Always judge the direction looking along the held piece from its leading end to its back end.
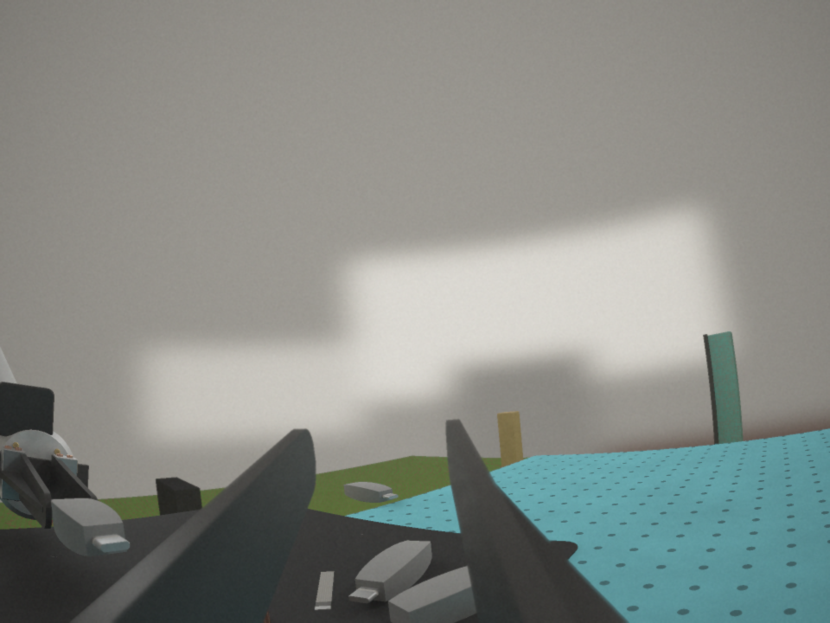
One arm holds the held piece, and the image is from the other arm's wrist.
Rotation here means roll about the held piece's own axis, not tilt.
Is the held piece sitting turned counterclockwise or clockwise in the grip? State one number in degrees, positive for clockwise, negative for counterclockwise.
-7
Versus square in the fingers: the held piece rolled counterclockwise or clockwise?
counterclockwise
